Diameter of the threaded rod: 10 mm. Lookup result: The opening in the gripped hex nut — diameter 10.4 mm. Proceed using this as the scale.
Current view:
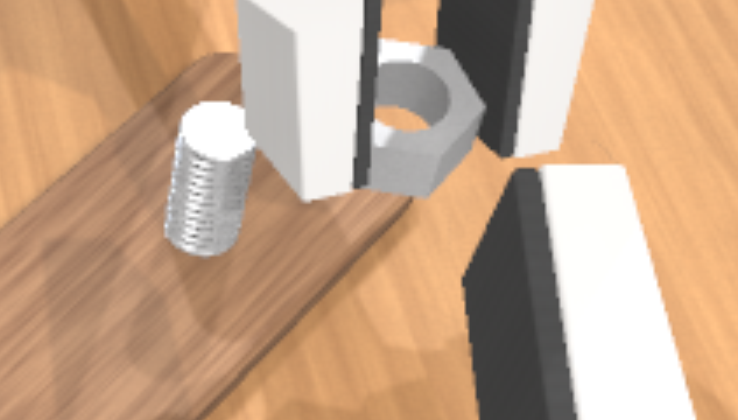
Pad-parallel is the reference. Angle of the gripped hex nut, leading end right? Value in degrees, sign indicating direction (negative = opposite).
4

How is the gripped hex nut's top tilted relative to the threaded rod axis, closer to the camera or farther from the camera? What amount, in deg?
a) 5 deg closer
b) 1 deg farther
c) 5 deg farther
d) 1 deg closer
a

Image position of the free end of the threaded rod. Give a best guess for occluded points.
[219, 129]

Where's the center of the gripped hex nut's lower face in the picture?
[392, 140]

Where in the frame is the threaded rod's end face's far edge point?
[227, 101]

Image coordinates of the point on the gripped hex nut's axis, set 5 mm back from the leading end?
[399, 114]

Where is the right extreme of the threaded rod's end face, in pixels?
[258, 137]

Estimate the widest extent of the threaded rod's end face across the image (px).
79

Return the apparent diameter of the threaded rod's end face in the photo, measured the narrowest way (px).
58

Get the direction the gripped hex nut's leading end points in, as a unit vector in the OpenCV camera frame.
[-0.03, 0.57, 0.82]

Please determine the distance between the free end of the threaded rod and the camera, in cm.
21.6 cm

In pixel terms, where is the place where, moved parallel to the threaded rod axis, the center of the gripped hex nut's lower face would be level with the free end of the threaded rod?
[387, 155]

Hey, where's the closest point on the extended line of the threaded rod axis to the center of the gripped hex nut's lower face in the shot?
[222, 113]
